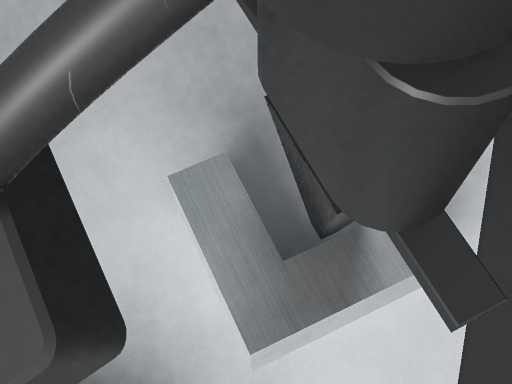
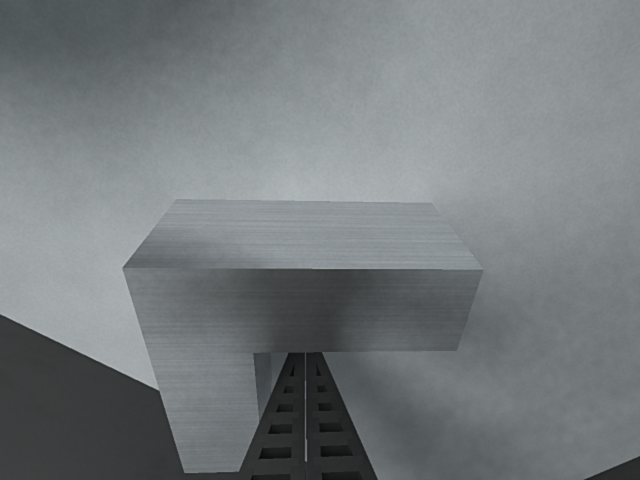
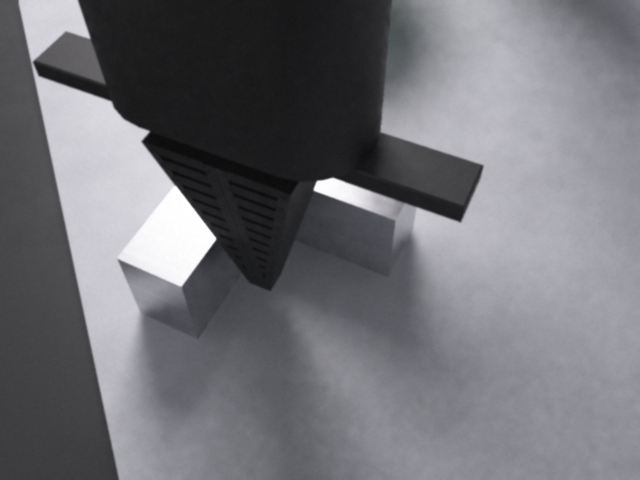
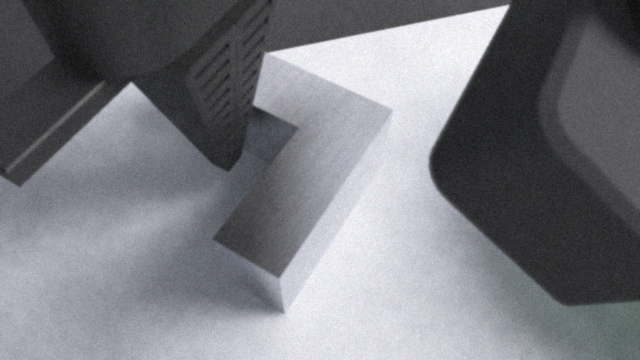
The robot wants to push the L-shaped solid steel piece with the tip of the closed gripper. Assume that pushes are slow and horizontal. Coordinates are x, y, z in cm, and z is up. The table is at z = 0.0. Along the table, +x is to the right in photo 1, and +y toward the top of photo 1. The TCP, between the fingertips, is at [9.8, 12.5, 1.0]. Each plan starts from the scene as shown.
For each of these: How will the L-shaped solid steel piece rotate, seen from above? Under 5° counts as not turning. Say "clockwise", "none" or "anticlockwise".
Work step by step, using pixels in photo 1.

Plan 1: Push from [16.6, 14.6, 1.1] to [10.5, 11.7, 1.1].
Center of mass: [288, 266]
Path: [485, 179] to [344, 245]
The line of the push goes through the center of mass.
That leaves almost no lever to turn it.
Answer: none

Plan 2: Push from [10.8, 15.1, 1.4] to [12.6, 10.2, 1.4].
Center of mass: [288, 266]
Path: [345, 166] to [403, 281]
Looking along the push, its line passes 3.9 cm left of the center of mass.
Pushing on the left turns it clockwise.
Answer: clockwise
